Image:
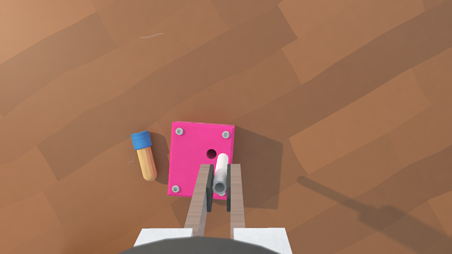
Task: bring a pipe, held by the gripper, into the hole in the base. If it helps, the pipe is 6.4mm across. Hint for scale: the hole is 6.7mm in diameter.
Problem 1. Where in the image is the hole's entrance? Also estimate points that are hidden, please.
[211, 154]

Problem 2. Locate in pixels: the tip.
[223, 158]

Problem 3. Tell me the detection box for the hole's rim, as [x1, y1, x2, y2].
[206, 149, 216, 159]

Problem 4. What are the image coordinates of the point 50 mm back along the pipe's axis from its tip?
[219, 187]

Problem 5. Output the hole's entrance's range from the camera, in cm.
19.4 cm

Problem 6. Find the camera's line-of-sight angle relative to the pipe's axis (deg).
15 degrees

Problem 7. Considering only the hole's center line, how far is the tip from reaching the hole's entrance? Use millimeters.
Hard to tell when looking along the axis: about 0 to 17 mm. A side view would settle it.

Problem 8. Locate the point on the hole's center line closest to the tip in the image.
[210, 157]

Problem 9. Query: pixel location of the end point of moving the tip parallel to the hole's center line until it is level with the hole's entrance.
[223, 155]

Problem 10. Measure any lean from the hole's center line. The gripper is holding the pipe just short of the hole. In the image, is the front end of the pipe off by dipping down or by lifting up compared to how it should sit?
up

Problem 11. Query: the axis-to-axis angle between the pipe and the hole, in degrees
6 degrees
